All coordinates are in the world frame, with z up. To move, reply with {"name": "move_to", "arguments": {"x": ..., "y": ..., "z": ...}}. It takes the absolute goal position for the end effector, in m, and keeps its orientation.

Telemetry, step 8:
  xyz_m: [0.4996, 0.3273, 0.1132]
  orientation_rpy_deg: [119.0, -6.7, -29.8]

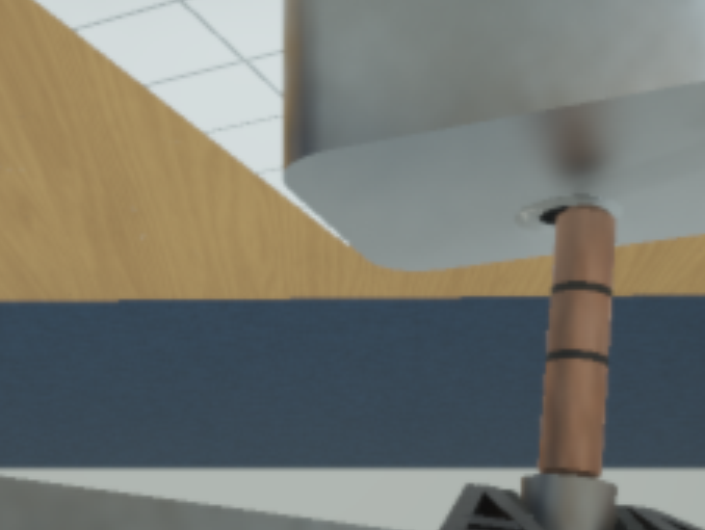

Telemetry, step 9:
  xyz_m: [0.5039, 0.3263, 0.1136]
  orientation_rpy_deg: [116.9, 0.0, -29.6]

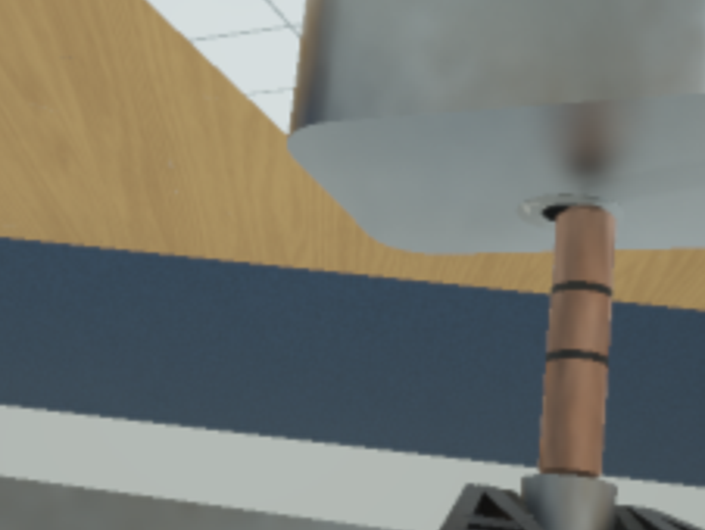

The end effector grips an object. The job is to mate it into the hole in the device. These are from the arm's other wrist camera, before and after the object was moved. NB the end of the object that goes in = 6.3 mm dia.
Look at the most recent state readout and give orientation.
[116.9, 0.0, -29.6]
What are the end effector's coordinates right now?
[0.5039, 0.3263, 0.1136]
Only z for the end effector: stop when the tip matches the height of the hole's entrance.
{"name": "move_to", "arguments": {"x": 0.5039, "y": 0.3263, "z": 0.1116}}
